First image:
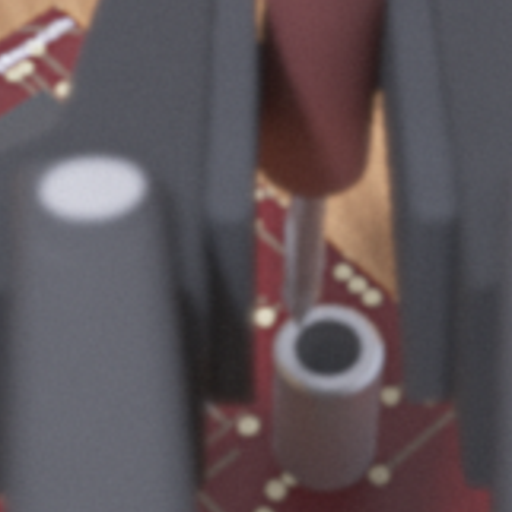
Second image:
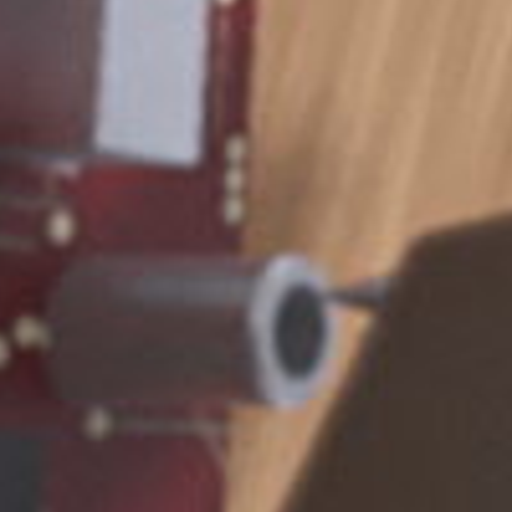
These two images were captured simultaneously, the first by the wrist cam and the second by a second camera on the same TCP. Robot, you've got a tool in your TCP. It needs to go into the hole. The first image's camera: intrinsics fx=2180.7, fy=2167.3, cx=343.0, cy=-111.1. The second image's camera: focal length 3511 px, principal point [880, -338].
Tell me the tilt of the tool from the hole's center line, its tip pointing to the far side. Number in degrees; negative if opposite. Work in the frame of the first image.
-1.3
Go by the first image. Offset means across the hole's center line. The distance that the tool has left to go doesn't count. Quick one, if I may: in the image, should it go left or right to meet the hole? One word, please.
right
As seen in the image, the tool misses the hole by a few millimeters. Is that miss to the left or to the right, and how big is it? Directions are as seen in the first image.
To the left, 2.2 mm
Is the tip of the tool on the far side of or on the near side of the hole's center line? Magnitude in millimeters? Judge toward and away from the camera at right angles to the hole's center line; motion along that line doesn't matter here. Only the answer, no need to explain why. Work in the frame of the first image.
0.2 mm to the far side
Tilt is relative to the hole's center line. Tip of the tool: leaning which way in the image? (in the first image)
Left
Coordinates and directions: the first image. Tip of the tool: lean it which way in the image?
Right
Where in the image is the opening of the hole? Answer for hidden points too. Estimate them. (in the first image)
[328, 347]
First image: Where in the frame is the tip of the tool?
[297, 326]
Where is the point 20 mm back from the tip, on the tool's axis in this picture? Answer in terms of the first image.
[313, 138]
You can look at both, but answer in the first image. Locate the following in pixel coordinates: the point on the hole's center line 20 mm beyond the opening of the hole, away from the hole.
[335, 168]
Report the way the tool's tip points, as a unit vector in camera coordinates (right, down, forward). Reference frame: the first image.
[-0.06, 0.73, 0.68]
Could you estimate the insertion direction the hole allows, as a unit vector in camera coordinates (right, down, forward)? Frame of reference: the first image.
[-0.03, 0.72, 0.70]
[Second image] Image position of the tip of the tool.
[322, 295]
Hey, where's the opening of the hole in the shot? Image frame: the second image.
[299, 331]
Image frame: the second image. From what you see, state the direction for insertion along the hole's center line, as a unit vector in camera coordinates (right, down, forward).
[-0.91, 0.07, 0.41]
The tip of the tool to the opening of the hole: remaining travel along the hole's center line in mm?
2.1 mm
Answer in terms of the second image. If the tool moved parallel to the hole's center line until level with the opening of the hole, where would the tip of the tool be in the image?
[286, 295]
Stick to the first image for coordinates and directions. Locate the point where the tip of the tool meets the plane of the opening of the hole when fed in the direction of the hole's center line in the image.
[297, 343]
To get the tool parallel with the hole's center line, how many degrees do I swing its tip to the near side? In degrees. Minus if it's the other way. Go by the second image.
-2.3
